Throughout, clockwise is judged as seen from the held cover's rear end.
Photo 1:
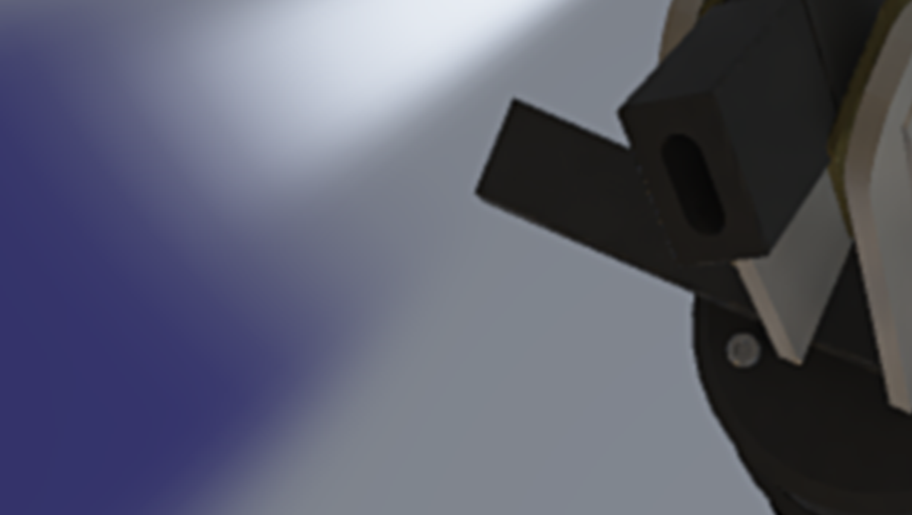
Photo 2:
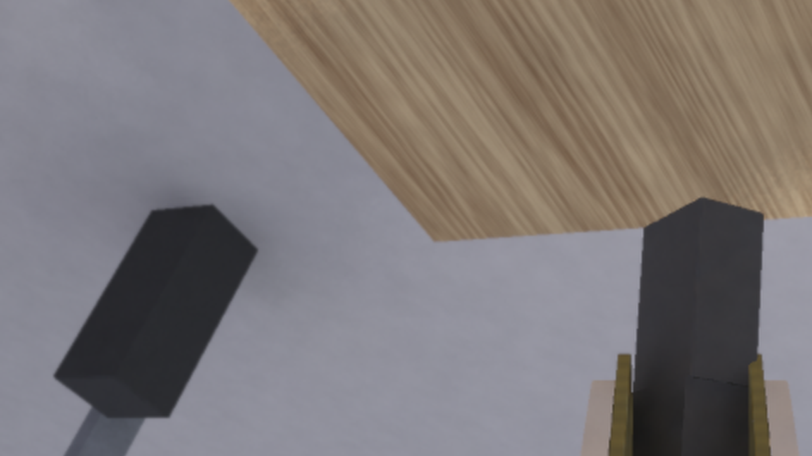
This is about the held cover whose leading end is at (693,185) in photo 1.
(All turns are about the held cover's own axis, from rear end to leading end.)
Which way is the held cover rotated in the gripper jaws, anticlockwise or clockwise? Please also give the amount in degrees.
31 deg clockwise
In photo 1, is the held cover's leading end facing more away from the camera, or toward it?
Toward
